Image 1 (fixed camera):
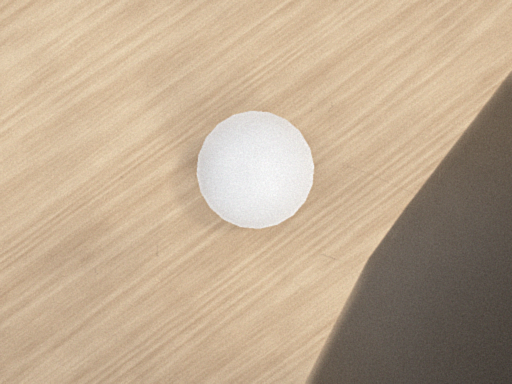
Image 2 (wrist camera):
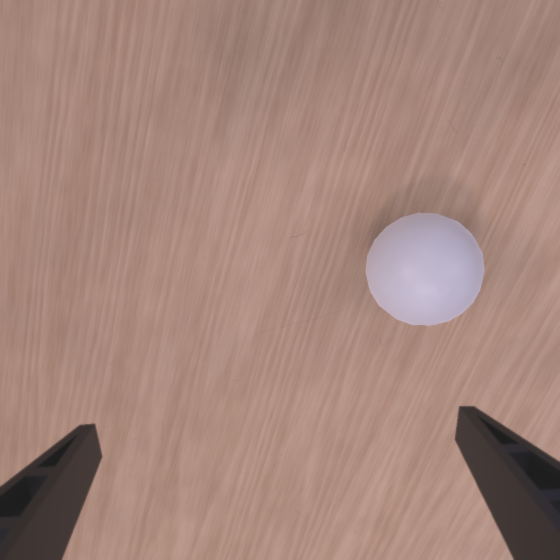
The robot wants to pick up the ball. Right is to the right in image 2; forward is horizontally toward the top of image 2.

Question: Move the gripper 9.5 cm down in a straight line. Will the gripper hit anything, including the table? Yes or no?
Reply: No
